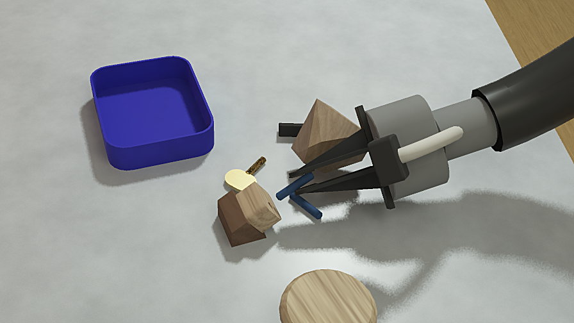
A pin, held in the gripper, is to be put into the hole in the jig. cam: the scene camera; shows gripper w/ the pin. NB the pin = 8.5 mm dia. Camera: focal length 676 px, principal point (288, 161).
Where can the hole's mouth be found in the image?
(270, 205)
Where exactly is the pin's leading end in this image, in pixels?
(277, 197)
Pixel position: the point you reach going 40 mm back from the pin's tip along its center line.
(310, 175)
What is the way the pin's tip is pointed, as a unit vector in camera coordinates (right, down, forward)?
[-0.82, 0.56, 0.14]
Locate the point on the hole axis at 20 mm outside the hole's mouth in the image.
(287, 194)
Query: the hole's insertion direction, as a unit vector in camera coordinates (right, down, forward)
[-0.80, 0.58, 0.14]
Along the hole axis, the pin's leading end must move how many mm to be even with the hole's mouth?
8.6 mm
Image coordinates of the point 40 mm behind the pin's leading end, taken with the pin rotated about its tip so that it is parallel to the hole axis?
(309, 174)
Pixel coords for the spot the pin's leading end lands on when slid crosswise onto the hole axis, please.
(277, 200)
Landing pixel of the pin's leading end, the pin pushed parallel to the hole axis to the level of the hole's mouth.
(270, 202)
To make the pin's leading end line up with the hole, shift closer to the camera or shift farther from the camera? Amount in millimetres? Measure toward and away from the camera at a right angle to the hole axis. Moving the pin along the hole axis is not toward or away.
Can't tell exactly from this view: probably between 21.0 mm closer and 0.0 mm. I'd look again from closer, or from another side.
